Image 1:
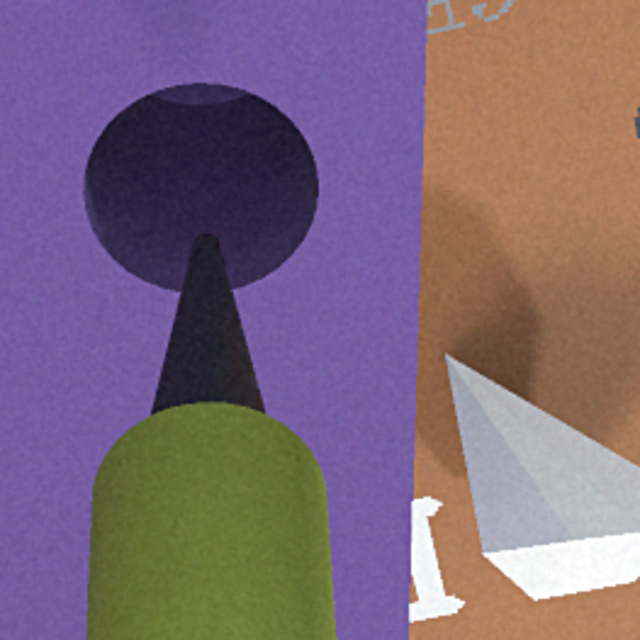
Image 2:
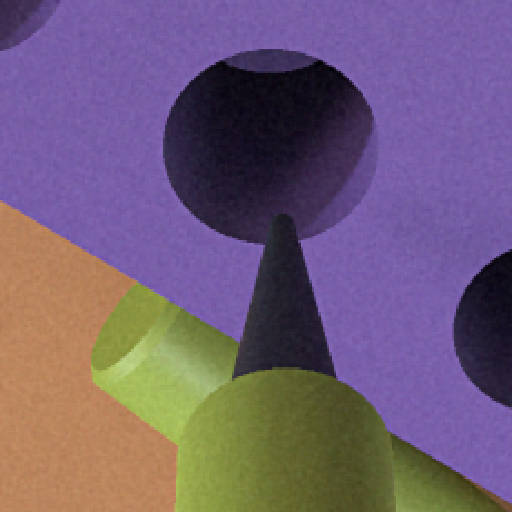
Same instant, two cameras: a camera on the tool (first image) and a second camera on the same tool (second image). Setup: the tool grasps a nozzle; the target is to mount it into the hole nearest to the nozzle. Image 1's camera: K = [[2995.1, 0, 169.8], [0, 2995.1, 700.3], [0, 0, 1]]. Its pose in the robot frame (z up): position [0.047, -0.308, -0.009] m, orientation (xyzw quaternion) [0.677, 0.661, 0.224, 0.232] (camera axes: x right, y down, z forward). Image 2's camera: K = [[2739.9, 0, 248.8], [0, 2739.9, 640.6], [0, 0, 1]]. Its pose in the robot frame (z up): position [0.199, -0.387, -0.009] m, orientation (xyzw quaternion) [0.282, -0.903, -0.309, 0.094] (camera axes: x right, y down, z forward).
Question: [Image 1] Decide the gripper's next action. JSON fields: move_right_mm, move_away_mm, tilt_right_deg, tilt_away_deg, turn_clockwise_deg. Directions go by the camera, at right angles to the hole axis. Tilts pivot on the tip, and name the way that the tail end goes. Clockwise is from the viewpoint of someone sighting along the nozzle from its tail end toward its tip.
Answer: {"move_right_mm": -0.3, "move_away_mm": 1.2, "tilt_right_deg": 0, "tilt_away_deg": 0, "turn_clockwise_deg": 0}

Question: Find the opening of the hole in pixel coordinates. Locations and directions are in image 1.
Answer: (201, 191)

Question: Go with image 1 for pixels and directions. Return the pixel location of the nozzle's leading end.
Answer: (206, 245)

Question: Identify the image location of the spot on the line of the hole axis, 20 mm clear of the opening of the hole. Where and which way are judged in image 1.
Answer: (202, 343)

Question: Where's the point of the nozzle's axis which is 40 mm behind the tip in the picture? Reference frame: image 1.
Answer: (210, 605)

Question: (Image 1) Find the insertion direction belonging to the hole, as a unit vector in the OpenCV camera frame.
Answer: [0.00, -0.61, 0.79]

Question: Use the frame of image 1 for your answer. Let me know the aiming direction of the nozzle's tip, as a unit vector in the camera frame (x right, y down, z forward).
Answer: [0.00, -0.61, 0.79]

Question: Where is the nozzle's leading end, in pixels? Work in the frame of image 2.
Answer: (282, 224)

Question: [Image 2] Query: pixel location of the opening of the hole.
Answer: (270, 149)

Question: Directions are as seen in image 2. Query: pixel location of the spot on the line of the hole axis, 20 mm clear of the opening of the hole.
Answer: (271, 287)

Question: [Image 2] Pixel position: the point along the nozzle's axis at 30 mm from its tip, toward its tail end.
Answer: (285, 460)

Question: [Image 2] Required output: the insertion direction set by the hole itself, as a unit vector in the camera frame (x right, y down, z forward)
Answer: [0.00, -0.61, 0.79]

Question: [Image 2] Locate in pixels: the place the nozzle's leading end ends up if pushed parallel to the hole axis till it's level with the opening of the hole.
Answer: (281, 160)

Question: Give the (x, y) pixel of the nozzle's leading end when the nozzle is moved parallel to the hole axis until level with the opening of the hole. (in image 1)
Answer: (205, 175)
